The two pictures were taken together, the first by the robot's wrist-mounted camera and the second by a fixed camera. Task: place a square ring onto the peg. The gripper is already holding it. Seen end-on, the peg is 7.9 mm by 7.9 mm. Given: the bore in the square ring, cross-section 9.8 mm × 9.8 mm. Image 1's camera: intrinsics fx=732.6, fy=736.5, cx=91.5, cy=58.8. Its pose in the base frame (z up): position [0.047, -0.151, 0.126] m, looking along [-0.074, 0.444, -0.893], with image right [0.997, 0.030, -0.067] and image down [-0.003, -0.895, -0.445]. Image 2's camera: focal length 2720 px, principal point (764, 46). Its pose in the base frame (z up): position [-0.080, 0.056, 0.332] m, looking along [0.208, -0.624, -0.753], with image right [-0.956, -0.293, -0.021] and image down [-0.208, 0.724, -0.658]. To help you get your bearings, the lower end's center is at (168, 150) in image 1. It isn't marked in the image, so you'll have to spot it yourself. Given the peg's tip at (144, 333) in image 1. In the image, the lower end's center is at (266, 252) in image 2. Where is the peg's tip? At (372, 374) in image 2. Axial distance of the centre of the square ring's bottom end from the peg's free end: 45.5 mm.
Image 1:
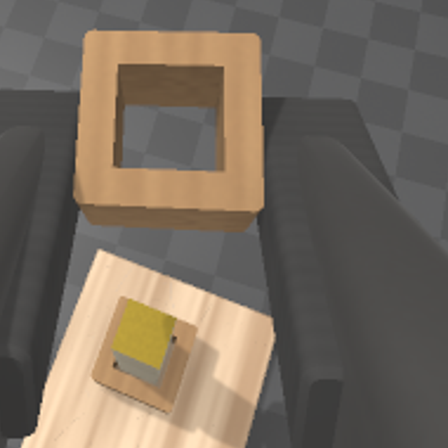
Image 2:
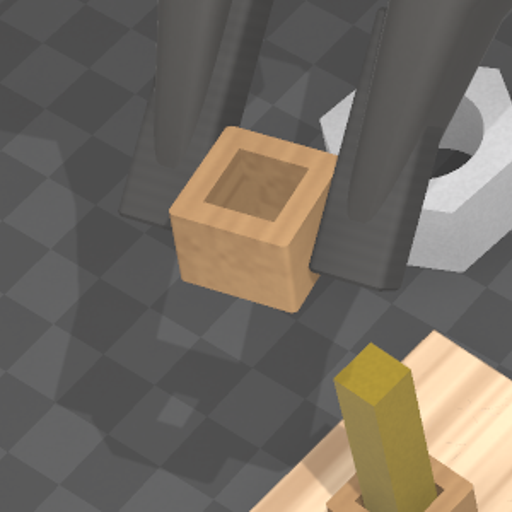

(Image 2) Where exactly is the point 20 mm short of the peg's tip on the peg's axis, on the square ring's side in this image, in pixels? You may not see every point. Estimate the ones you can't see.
(353, 292)

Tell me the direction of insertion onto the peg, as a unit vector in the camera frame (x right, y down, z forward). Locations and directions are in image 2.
[0.02, 0.66, 0.75]

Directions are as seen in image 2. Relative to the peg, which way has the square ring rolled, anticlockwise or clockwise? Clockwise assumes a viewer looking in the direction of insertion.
Anticlockwise

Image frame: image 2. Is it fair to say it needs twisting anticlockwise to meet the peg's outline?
No

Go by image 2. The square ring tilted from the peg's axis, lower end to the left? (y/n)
Yes

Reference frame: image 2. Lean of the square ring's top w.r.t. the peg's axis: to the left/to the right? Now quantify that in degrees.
Right, 4°

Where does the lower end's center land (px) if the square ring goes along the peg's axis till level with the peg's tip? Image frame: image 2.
(317, 445)

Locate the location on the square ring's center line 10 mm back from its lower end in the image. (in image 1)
(169, 124)

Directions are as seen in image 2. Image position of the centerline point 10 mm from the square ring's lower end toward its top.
(258, 200)

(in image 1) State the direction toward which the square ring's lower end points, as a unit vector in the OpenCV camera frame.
[0.09, 0.36, 0.93]

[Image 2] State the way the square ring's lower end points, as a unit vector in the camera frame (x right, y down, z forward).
[-0.03, 0.72, 0.70]

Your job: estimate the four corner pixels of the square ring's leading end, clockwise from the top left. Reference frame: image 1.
(96, 75), (245, 79), (248, 233), (87, 225)

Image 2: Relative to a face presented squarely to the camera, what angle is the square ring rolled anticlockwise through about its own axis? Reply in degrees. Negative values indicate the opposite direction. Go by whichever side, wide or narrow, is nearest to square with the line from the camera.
-33

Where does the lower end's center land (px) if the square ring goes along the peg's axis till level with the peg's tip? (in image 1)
(161, 244)

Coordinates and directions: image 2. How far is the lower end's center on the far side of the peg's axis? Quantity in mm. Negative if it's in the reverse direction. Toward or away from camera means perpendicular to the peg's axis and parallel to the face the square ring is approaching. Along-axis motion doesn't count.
-9.6

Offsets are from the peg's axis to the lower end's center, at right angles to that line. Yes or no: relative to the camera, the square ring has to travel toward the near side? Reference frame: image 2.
No

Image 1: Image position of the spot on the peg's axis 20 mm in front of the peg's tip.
(143, 315)

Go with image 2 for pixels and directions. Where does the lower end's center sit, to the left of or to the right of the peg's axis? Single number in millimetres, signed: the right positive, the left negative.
-9.9

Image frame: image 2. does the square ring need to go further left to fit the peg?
no

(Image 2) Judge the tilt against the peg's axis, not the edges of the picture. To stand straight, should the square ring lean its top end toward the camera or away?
toward

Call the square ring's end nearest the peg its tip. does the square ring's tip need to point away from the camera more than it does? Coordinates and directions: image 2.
yes
